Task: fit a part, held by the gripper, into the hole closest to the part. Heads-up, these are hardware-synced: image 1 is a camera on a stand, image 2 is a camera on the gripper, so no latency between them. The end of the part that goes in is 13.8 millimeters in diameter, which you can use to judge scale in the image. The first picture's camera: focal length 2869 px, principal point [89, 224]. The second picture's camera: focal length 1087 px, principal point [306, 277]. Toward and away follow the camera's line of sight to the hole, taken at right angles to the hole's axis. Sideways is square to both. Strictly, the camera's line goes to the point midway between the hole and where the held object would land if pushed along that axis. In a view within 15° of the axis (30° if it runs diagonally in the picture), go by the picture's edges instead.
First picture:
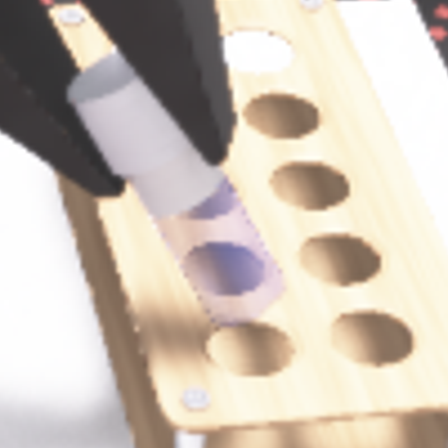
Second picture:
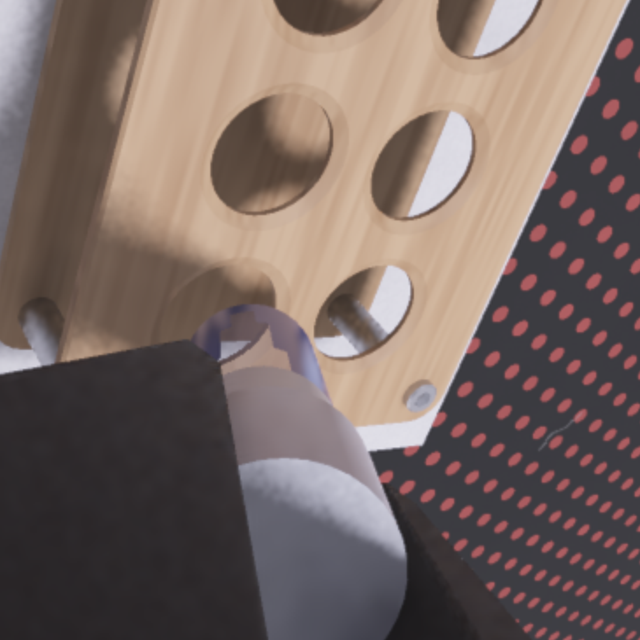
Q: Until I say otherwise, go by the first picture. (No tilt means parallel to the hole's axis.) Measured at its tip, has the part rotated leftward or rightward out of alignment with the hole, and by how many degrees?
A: Rightward, 33°
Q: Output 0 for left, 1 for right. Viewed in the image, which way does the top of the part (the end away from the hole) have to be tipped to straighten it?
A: 1
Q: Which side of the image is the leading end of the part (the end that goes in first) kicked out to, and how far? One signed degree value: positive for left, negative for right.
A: -33°
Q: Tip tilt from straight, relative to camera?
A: 8° toward the camera.
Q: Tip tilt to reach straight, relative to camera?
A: 8° away from the camera.
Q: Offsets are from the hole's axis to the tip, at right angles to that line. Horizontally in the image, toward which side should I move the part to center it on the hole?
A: The right.
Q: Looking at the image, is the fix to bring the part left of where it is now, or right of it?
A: The fix is to bring it right.
